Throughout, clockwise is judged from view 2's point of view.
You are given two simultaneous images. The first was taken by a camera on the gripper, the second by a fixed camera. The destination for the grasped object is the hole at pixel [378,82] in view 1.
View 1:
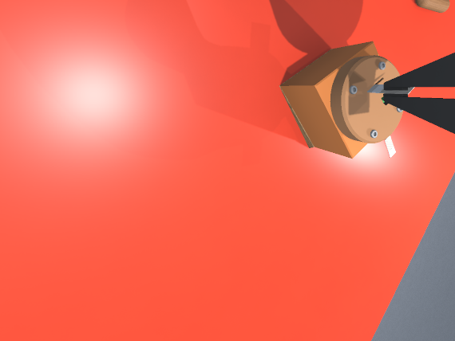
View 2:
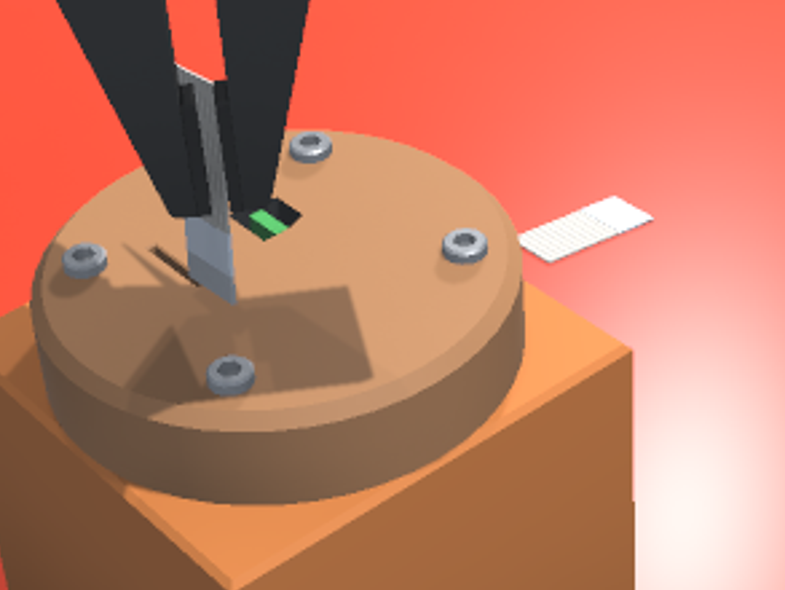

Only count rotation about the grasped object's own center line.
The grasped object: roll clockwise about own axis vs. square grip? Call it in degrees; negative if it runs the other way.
-29
